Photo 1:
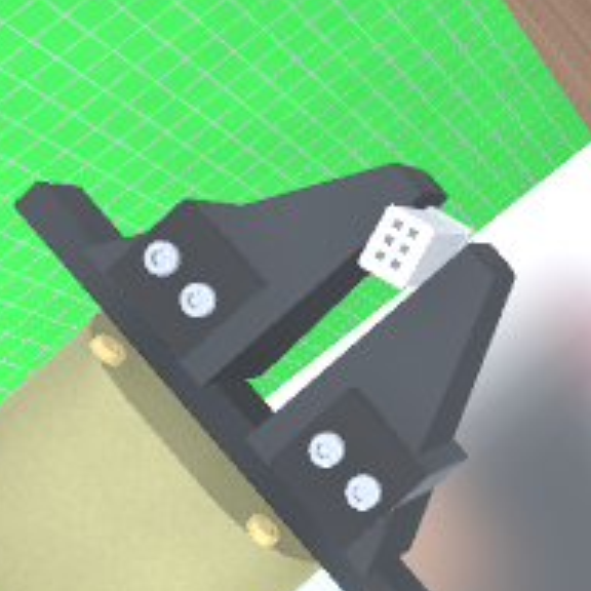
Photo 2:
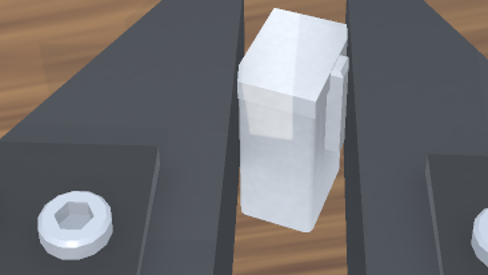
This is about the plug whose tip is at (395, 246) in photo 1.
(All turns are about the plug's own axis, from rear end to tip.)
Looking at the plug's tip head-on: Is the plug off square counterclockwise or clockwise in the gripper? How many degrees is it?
19° counterclockwise
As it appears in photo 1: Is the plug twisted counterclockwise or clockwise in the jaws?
Counterclockwise
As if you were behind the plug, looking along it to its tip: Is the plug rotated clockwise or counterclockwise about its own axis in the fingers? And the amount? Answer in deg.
19° clockwise
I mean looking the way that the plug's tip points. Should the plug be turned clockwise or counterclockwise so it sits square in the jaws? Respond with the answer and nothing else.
Counterclockwise
